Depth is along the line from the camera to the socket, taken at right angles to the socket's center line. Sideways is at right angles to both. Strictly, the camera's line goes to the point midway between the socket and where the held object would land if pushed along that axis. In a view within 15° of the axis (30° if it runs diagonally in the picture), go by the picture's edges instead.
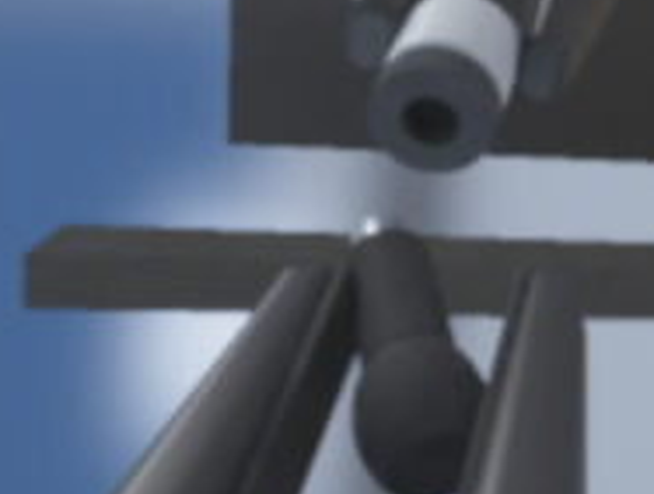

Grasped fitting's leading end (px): (381, 237)
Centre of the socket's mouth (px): (430, 121)
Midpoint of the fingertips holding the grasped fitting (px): (440, 300)
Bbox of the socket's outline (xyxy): [401, 97, 460, 145]
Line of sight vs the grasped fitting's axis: 37°
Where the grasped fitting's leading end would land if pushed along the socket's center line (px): (429, 121)
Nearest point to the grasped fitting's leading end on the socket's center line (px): (383, 237)
